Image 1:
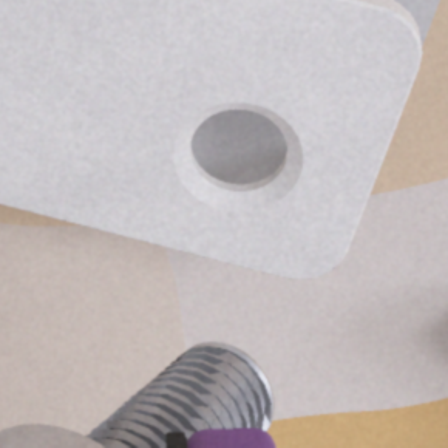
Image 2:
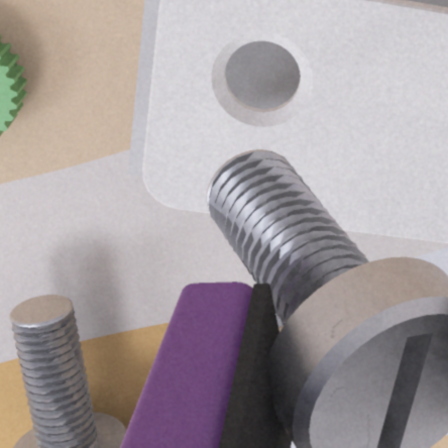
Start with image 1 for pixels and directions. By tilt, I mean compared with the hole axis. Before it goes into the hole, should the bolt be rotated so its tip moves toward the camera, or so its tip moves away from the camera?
It should be rotated so its tip moves toward the camera.

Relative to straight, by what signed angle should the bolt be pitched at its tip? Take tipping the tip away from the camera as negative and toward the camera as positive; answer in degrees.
+13°

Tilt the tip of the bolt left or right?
Left

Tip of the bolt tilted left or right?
Right
